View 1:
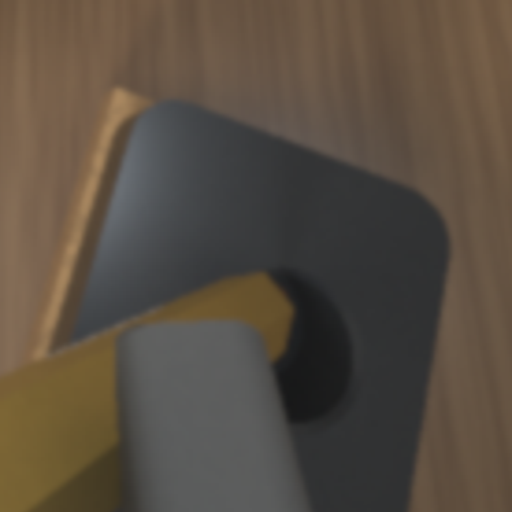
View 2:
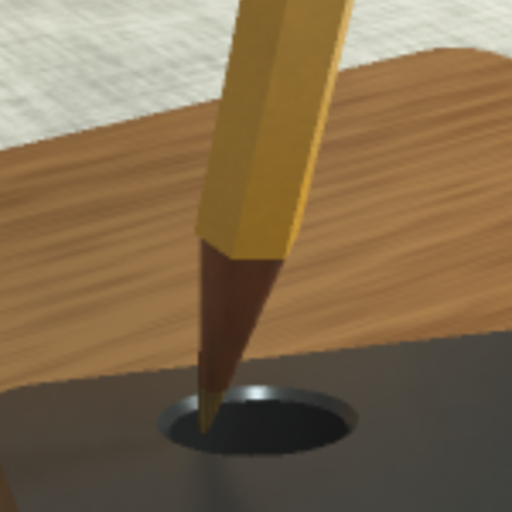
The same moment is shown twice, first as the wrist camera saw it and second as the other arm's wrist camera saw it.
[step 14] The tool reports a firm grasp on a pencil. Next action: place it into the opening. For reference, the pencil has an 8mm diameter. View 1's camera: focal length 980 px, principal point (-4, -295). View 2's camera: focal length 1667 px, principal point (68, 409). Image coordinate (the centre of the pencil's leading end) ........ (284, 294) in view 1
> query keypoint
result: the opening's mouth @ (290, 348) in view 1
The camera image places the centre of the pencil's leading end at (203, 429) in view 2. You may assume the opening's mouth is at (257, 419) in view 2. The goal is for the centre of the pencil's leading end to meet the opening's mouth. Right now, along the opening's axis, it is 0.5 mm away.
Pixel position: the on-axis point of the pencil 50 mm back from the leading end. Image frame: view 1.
(178, 363)

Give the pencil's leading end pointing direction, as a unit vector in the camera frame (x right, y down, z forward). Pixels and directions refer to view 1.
[0.40, 0.40, 0.83]

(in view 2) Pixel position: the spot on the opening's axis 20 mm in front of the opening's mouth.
(251, 180)

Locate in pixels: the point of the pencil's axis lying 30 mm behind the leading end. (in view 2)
(276, 96)

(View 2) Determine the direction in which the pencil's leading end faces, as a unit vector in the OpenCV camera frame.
[-0.12, 0.78, 0.62]

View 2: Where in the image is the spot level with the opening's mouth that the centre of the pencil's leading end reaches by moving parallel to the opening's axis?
(203, 435)

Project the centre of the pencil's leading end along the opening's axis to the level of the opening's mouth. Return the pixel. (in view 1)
(283, 294)

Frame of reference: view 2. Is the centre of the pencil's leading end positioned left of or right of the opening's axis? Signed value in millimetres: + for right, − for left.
-4

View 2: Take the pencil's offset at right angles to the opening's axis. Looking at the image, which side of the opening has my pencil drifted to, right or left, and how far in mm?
Left, 4 mm

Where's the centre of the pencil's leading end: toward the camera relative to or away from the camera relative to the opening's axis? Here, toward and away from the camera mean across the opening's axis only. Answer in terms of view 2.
toward

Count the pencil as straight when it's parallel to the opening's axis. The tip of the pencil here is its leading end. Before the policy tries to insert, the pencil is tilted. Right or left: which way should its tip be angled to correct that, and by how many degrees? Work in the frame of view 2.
Right, 11.6 degrees

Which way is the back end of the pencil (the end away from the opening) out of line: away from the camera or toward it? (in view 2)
Toward it

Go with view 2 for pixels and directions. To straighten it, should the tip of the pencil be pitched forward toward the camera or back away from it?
The tip should be pitched forward toward the camera.

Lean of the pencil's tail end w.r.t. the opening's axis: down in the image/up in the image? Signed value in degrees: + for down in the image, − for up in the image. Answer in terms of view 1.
-0.6
